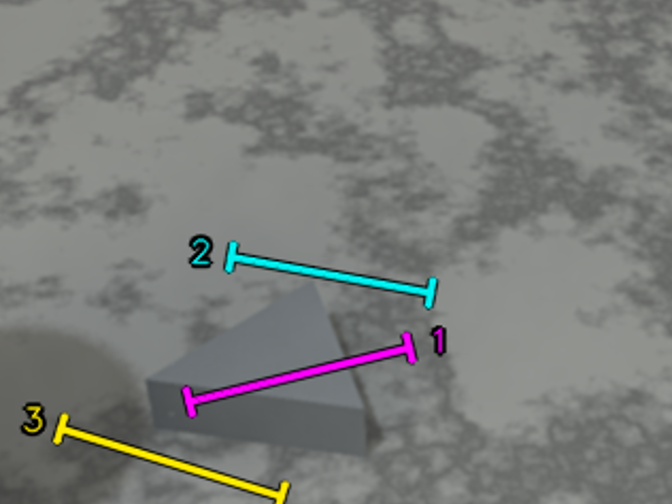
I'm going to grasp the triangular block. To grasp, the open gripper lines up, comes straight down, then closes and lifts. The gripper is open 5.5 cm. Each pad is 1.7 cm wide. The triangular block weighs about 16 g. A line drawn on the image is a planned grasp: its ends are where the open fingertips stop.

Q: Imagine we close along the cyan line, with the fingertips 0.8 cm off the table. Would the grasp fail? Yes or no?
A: Yes
